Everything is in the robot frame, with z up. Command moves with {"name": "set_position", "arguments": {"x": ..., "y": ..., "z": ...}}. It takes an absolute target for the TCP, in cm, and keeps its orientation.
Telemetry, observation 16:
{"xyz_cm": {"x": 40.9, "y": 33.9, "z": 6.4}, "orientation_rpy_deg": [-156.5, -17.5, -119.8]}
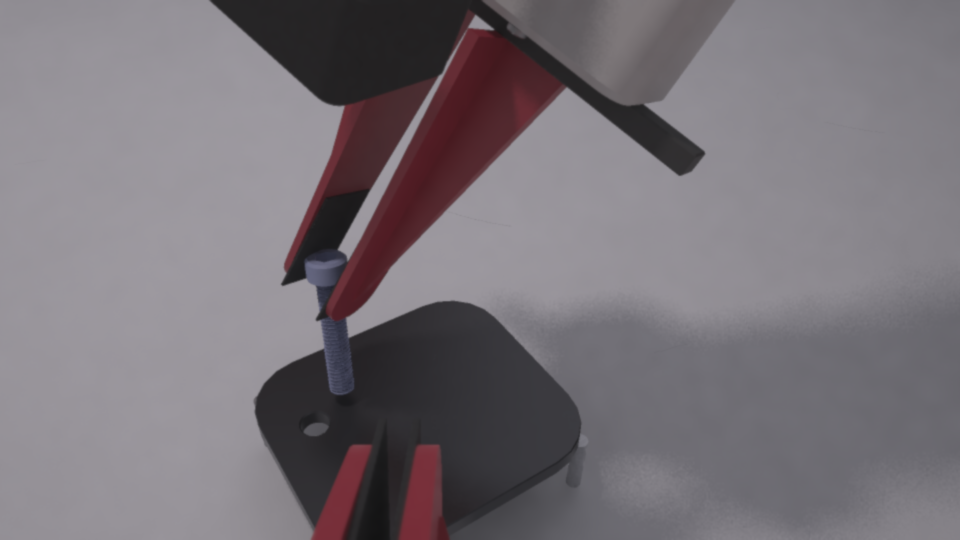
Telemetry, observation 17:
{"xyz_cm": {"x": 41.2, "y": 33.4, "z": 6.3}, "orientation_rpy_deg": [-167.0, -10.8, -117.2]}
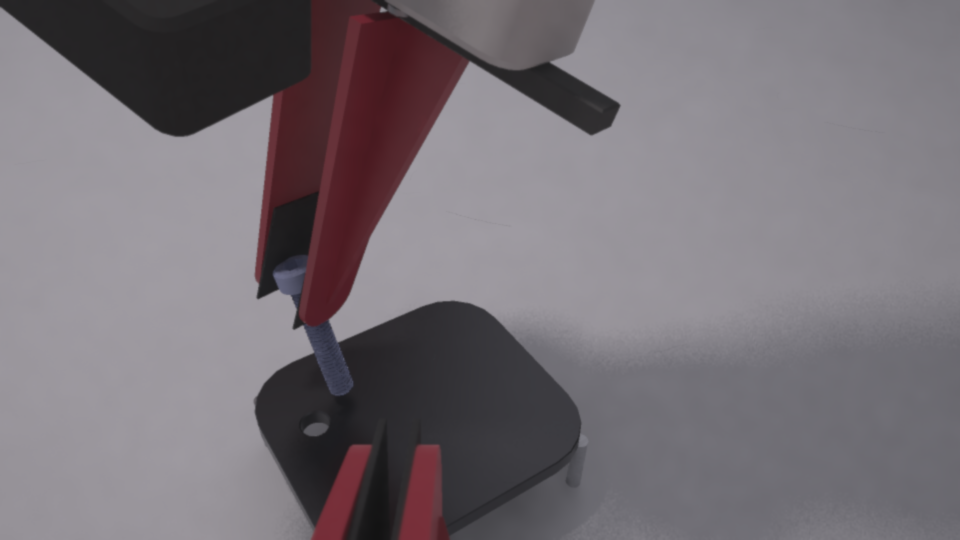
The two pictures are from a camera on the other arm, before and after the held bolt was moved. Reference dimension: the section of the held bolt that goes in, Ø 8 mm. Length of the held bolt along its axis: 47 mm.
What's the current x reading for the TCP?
41.2 cm

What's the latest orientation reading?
[-167.0, -10.8, -117.2]

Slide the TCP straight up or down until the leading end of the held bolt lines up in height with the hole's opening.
{"name": "set_position", "arguments": {"x": 41.2, "y": 33.4, "z": 5.9}}

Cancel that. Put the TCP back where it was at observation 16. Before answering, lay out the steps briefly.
Now at {"x": 41.2, "y": 33.4, "z": 6.3}
Move by {"x": -0.3, "y": 0.5, "z": 0.1}
x: 41.2 - 0.3 = 40.9
y: 33.4 + 0.5 = 33.9
z: 6.3 + 0.1 = 6.4
Answer: {"name": "set_position", "arguments": {"x": 40.9, "y": 33.9, "z": 6.4}}

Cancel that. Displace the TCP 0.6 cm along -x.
{"name": "set_position", "arguments": {"x": 40.6, "y": 33.4, "z": 6.3}}
